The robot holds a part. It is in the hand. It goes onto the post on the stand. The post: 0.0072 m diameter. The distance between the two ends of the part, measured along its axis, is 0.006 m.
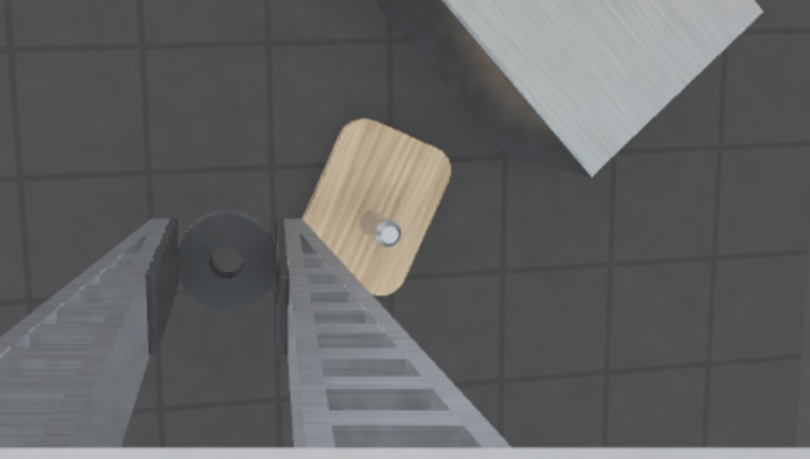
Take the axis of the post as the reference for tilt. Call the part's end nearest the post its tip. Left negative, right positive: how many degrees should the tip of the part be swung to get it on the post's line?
-7°
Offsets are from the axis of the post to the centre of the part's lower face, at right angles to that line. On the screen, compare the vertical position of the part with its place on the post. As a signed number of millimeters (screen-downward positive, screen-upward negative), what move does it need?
-2 mm
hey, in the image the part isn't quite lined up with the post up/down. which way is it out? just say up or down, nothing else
down
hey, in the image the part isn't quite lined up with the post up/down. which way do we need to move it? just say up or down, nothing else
up
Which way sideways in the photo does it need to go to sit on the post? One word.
right
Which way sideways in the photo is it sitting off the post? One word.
left
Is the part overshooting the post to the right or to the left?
left
